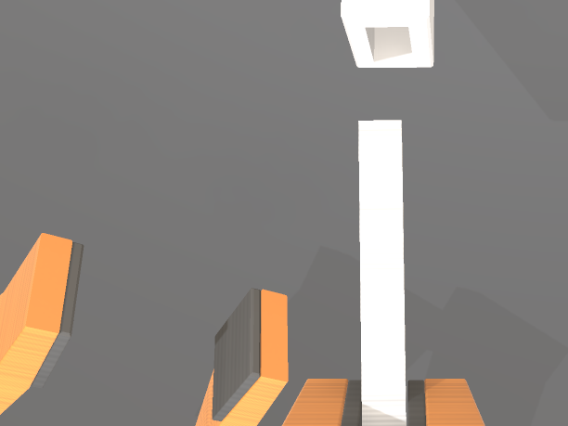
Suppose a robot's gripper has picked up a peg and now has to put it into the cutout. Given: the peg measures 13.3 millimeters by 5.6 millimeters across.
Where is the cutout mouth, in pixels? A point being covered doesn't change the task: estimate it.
(390, 45)
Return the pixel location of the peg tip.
(381, 132)
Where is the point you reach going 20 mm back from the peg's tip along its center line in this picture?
(383, 277)
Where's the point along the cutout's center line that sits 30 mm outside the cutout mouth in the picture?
(387, 256)
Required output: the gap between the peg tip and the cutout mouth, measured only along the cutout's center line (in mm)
13
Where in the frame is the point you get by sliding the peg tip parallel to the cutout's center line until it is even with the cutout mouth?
(382, 40)
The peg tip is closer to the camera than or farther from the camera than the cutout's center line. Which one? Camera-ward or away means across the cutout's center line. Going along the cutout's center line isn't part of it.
closer
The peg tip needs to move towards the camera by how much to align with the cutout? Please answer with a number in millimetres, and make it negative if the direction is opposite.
-2
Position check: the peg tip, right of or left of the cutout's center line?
left
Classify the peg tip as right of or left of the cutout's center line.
left
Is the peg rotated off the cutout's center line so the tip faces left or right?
left
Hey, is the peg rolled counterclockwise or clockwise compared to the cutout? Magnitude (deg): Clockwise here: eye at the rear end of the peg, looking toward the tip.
3.1 degrees clockwise
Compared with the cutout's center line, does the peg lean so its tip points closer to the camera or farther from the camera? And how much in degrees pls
1.9 degrees closer
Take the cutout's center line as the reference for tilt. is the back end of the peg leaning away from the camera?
yes
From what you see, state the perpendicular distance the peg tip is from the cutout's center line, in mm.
2
